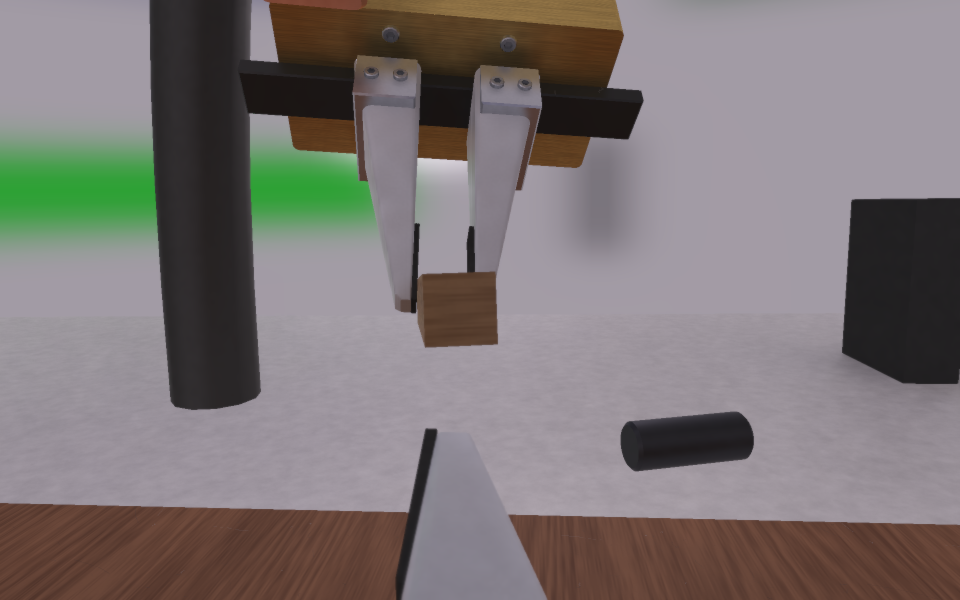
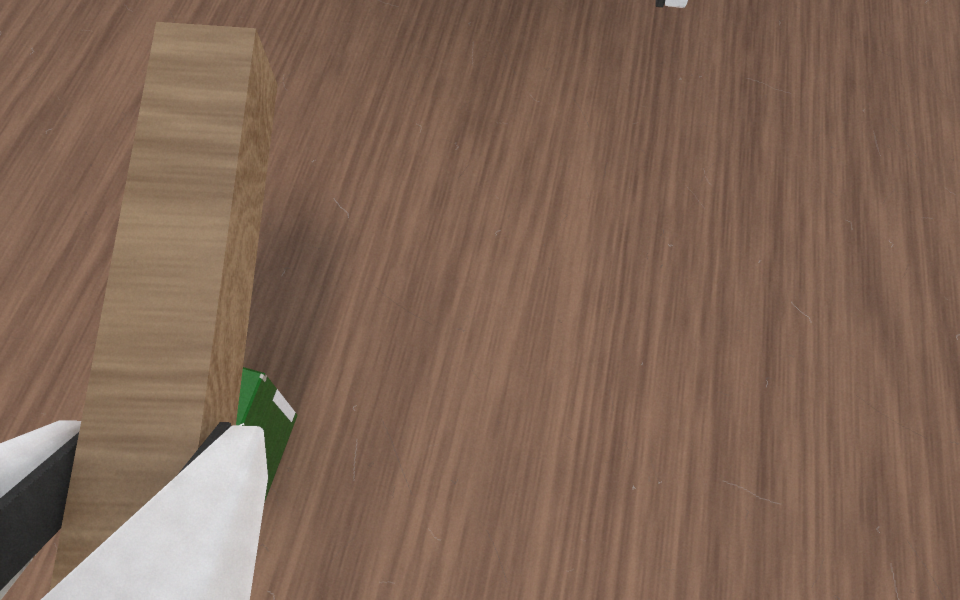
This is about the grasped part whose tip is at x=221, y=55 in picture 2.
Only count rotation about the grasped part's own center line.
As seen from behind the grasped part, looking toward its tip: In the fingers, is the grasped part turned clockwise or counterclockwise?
Clockwise
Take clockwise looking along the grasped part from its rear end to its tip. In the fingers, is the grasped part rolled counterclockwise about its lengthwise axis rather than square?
No
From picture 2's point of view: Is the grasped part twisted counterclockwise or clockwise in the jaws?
Clockwise
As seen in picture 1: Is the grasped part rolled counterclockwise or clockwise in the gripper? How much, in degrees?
4° counterclockwise
